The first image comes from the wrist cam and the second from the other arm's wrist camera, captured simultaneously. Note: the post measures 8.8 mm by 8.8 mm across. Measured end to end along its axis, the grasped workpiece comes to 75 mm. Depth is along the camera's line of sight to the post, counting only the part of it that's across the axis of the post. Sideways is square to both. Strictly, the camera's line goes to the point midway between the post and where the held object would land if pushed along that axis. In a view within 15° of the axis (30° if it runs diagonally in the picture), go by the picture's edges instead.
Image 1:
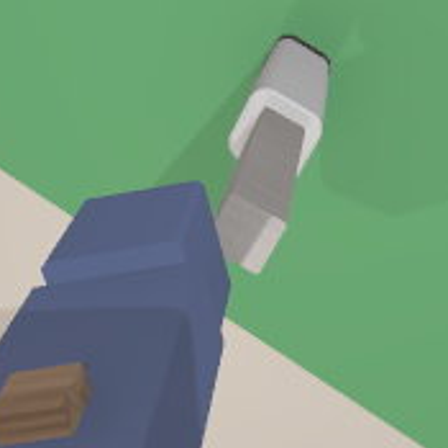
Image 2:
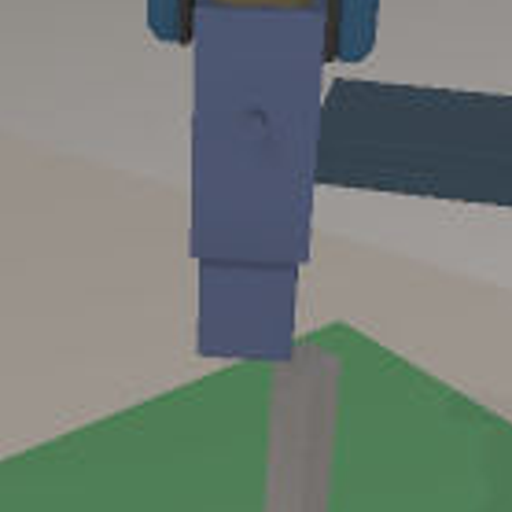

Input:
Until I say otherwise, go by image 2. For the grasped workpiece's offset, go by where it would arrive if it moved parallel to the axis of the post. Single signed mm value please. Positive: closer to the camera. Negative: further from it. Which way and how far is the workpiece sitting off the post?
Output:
-1.6
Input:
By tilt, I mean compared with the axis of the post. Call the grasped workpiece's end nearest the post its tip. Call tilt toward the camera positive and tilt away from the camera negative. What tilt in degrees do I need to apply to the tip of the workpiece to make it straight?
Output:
+4°
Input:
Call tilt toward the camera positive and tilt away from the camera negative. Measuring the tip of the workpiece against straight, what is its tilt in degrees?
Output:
-4°
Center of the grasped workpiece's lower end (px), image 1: (159, 246)
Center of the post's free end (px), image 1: (244, 234)
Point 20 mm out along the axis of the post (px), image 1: (226, 295)
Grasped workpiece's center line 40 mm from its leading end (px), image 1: (84, 425)
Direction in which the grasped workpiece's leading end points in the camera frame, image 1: [0.00, -0.51, 0.86]
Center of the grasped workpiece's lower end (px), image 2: (246, 333)
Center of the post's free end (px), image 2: (307, 358)
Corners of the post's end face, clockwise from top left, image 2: (272, 357), (305, 340), (342, 359), (309, 377)
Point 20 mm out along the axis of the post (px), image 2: (315, 259)
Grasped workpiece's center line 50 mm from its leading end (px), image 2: (258, 73)
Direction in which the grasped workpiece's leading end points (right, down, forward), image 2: [0.01, 0.79, 0.61]
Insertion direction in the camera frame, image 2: [0.00, 0.83, 0.55]
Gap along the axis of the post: 3.5 mm
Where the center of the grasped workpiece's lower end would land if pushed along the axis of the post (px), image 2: (245, 349)
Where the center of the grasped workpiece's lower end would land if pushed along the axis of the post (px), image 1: (164, 236)
